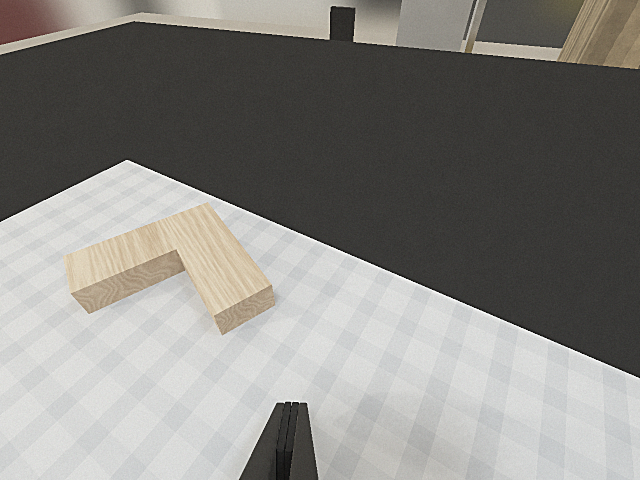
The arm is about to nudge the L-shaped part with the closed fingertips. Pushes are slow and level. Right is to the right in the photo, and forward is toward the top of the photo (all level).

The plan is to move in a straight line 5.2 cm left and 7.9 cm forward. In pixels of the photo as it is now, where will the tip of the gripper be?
(205, 257)

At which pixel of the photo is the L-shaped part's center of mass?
(181, 261)

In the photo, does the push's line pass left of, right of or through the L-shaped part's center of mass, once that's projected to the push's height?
Right of it

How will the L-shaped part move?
It slides, and turns counterclockwise by about 10° (seen from above).

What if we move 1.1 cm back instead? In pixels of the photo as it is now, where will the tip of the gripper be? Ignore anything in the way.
(290, 448)
